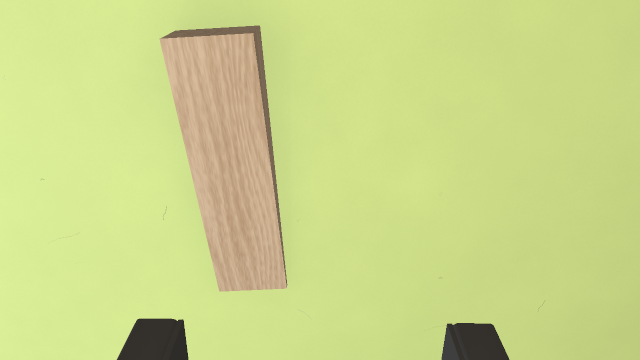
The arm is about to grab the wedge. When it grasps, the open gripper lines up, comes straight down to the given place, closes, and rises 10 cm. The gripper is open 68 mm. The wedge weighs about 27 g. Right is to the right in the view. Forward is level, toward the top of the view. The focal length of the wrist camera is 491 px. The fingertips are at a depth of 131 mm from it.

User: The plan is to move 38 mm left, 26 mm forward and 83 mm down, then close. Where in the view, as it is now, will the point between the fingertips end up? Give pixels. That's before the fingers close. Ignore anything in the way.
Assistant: (221, 144)

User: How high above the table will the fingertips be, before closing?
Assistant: 9 mm

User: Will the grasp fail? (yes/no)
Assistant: no
